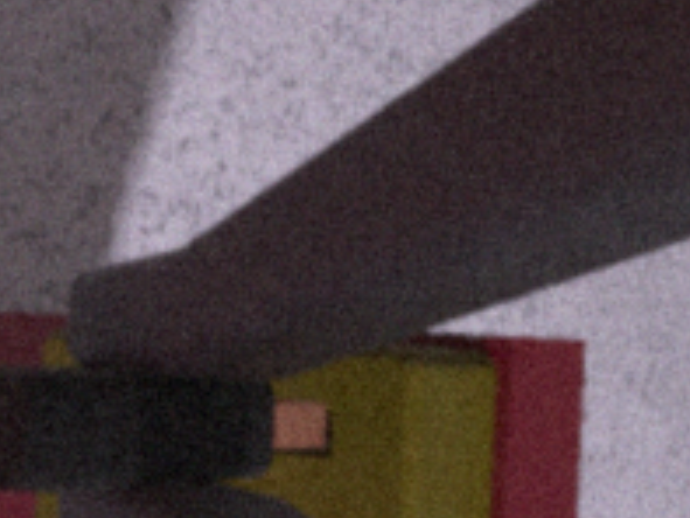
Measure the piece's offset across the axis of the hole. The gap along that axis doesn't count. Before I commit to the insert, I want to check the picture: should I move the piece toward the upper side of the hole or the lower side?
Move it toward the lower side in the picture.
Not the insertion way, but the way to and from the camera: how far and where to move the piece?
5 mm farther from the camera
